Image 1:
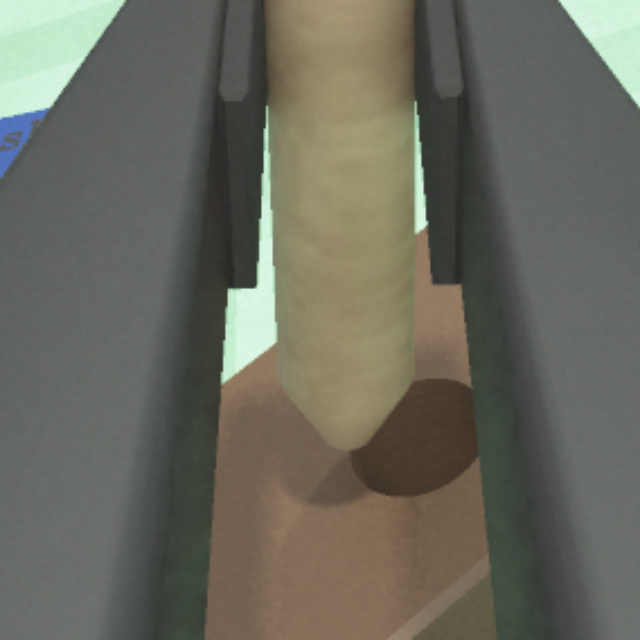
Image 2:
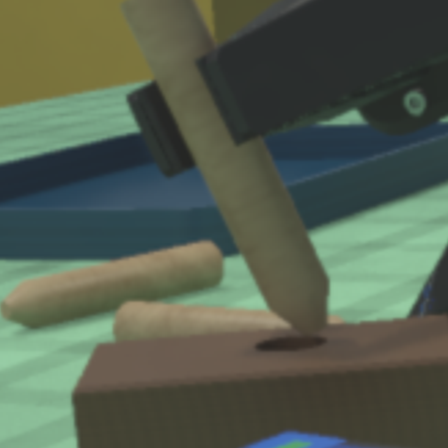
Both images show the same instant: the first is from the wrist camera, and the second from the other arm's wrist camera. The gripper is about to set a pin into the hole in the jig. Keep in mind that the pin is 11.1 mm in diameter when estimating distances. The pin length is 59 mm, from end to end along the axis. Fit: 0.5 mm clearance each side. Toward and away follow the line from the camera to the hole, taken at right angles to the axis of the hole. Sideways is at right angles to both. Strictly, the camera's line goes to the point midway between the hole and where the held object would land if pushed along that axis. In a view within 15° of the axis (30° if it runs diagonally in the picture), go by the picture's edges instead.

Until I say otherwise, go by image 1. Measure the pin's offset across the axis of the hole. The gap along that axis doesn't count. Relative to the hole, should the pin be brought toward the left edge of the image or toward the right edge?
It should be brought toward the right edge.
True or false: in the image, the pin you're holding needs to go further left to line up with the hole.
False
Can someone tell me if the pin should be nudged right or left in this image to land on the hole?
It should be nudged right.
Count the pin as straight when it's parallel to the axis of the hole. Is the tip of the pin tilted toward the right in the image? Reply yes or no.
no
